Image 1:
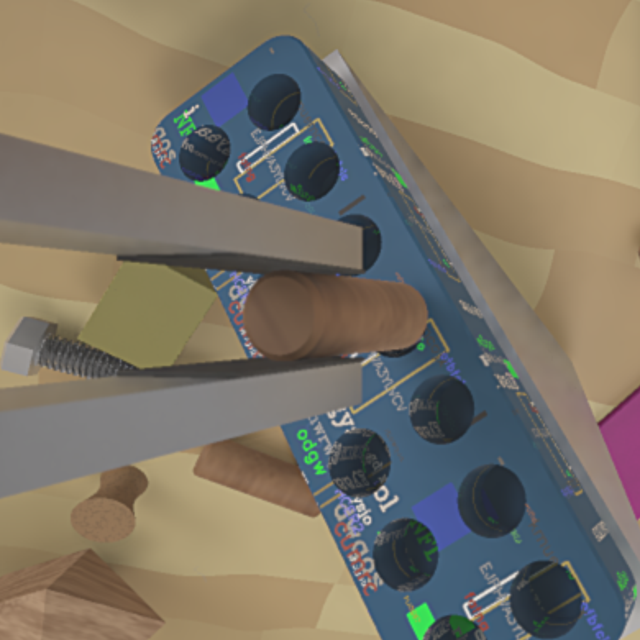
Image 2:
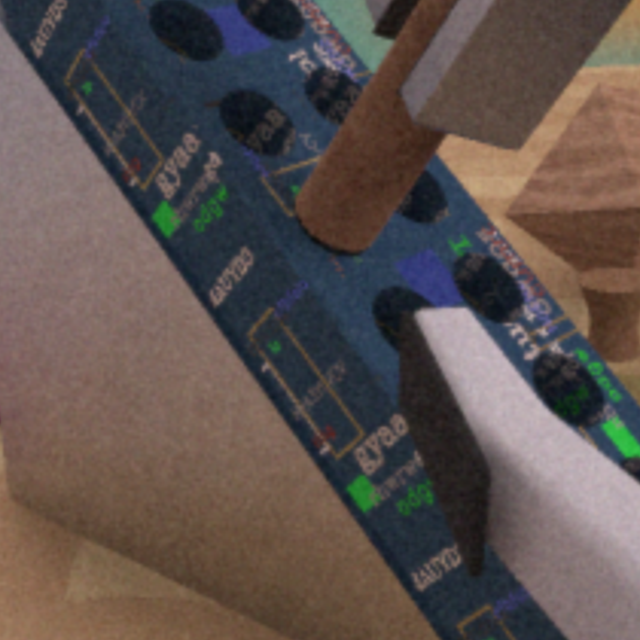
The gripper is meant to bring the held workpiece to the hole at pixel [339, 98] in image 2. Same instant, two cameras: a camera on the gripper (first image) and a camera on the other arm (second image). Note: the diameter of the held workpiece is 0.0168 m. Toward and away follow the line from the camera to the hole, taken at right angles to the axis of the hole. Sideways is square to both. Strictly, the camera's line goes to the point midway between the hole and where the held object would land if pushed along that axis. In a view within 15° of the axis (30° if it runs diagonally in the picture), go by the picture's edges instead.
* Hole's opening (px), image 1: x=359, y=462
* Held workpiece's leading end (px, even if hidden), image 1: x=398, y=315
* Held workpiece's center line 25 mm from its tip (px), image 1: x=349, y=315
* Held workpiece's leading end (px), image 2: x=331, y=223
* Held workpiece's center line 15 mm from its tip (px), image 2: x=370, y=165
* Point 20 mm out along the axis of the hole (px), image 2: x=391, y=31
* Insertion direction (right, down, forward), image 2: [-0.41, 0.54, 0.73]
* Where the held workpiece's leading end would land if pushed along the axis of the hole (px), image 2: x=328, y=227
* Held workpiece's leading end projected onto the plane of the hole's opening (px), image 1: x=400, y=316
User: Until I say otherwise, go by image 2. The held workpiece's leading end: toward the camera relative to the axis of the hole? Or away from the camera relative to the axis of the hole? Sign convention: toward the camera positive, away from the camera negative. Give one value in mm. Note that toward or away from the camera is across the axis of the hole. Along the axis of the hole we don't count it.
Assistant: 34.9
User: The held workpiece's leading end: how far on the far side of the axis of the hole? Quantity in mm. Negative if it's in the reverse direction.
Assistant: -34.9
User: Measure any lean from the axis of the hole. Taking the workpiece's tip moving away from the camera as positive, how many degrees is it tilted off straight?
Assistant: -6°
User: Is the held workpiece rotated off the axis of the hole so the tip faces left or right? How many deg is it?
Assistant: 6° right
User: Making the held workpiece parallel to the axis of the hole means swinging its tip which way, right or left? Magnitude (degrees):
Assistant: 6° left
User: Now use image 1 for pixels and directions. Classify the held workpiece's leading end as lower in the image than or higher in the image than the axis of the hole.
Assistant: Higher
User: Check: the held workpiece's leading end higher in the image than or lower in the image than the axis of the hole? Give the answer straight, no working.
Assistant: Higher
